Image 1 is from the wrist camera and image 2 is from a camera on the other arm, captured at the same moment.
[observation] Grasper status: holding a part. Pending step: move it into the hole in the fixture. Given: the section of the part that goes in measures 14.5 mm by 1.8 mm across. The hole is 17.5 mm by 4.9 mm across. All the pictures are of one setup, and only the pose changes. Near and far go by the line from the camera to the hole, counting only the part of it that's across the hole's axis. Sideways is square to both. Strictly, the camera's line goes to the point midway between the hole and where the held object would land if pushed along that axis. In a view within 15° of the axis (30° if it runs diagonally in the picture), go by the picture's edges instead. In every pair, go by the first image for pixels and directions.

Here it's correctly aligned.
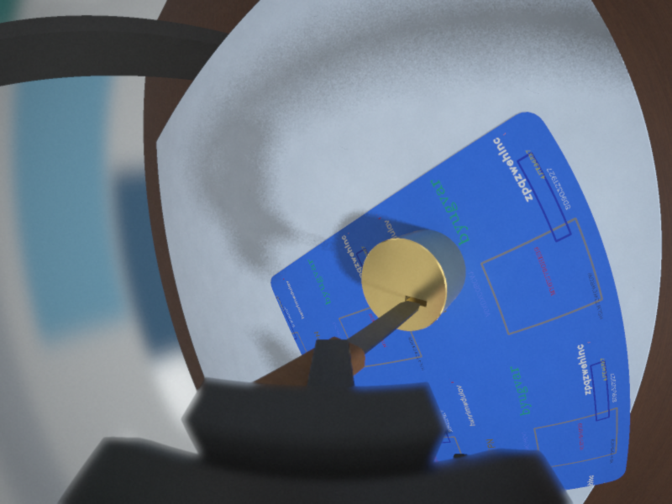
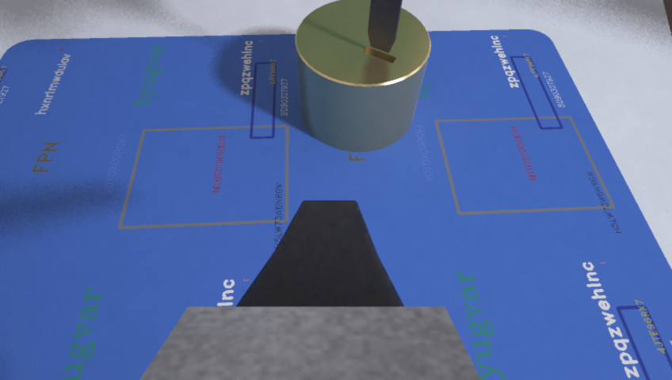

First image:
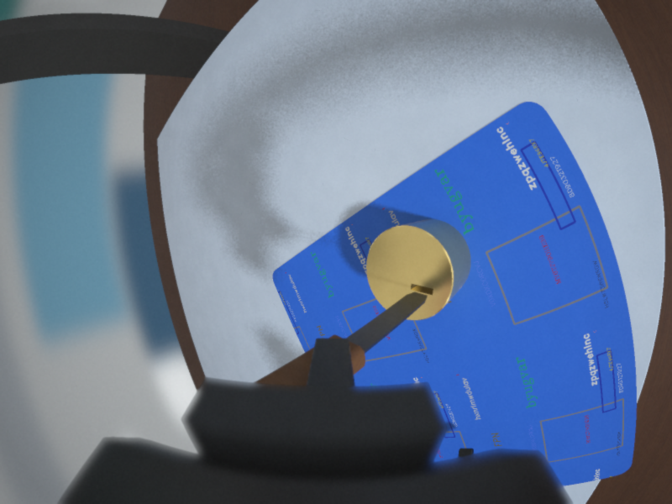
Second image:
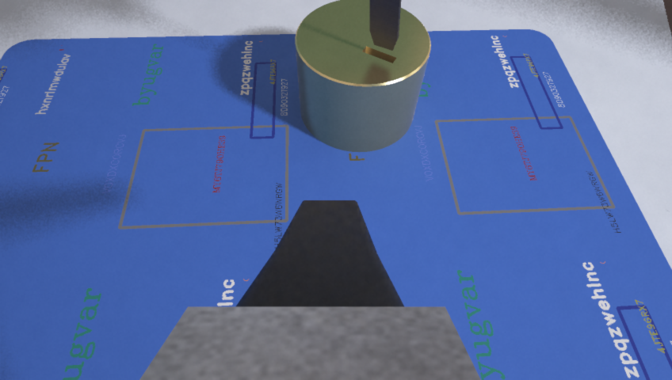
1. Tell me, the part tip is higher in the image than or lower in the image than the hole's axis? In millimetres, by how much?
1 mm lower

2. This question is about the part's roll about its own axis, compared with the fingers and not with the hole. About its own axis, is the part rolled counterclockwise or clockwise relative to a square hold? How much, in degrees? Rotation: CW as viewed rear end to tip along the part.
0°

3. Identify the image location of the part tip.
(420, 294)

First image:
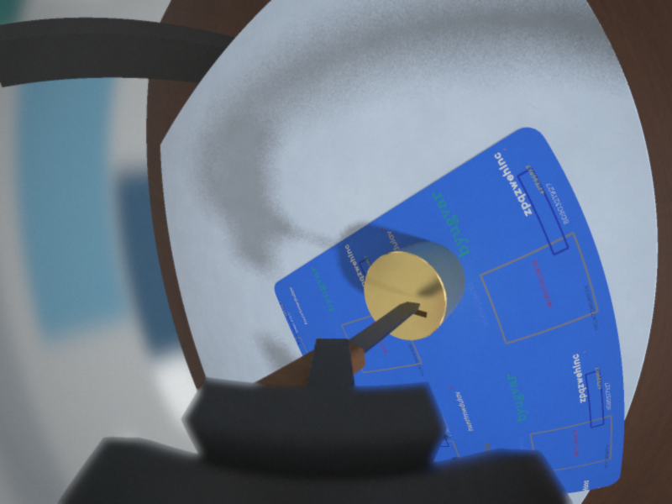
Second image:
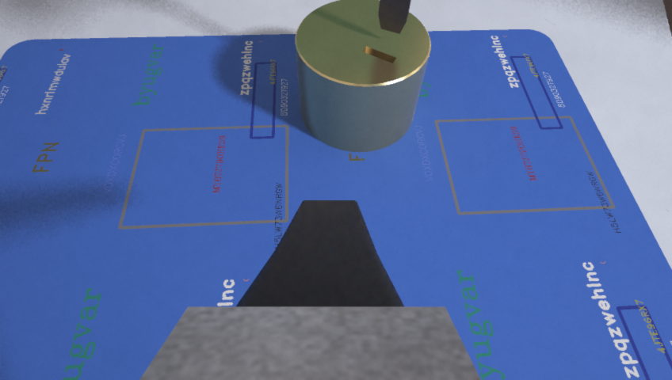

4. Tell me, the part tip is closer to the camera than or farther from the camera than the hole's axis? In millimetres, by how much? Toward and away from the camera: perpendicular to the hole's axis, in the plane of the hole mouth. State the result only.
8 mm closer

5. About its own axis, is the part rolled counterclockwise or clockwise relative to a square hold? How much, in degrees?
7° counterclockwise

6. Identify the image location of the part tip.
(413, 303)

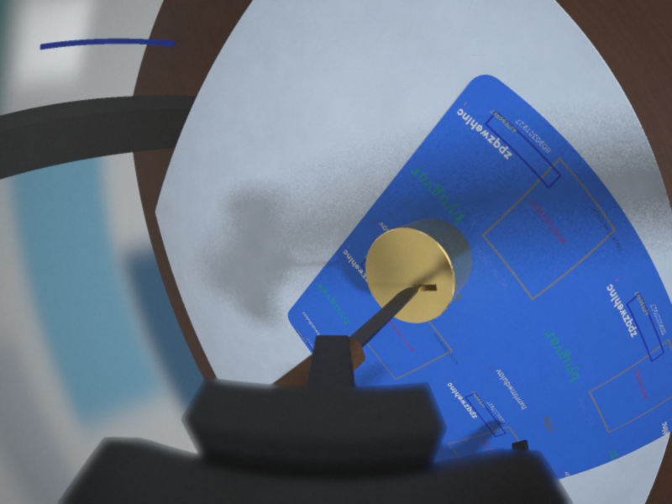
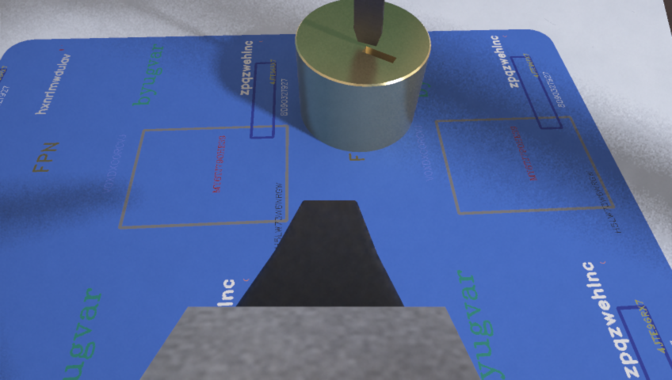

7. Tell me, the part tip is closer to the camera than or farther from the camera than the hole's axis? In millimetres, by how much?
6 mm farther

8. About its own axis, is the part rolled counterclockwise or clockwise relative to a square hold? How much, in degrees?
22° counterclockwise

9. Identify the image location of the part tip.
(413, 287)
